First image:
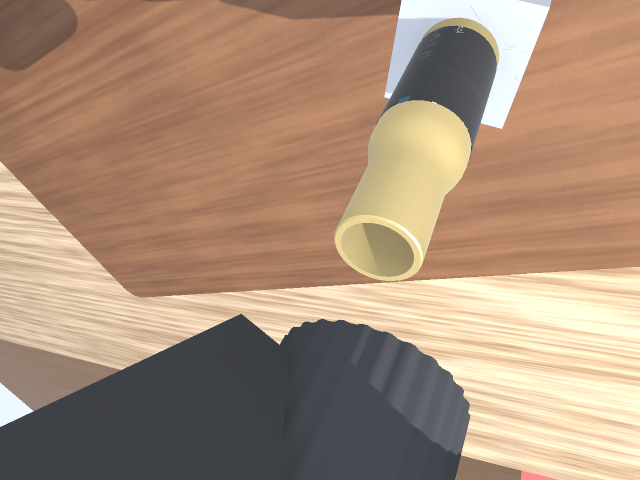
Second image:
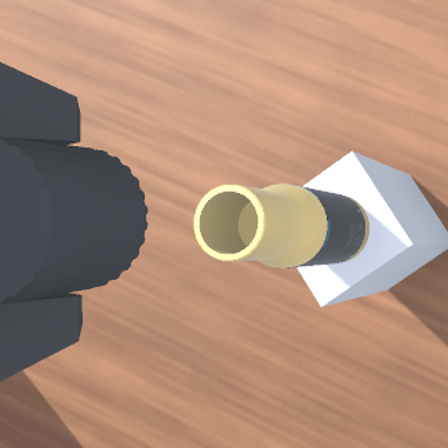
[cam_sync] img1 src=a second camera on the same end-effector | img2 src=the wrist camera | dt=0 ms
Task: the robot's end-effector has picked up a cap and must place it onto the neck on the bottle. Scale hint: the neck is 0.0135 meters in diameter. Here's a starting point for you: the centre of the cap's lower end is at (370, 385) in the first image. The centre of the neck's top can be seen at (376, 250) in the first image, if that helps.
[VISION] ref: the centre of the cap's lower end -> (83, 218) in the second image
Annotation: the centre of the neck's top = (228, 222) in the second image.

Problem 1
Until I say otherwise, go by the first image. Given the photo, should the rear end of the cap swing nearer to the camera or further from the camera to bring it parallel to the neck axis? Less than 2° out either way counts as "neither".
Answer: neither
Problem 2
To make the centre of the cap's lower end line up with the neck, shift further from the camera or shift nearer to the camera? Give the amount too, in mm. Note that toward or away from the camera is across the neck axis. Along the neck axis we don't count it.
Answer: Further, 9 mm
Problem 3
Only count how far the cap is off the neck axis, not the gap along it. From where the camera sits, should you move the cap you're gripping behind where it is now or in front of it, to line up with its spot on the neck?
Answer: Behind
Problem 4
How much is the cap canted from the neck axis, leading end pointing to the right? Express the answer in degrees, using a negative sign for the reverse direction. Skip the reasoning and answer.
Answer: +2
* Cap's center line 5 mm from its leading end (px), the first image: (352, 428)
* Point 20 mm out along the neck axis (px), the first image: (328, 365)
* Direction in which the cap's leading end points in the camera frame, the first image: [0.39, -0.66, 0.64]
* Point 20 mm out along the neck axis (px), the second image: (165, 219)
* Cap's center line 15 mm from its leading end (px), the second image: (3, 220)
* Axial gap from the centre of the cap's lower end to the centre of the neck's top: 25 mm
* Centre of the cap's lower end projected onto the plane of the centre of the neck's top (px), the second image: (175, 222)
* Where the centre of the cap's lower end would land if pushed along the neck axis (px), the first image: (426, 224)
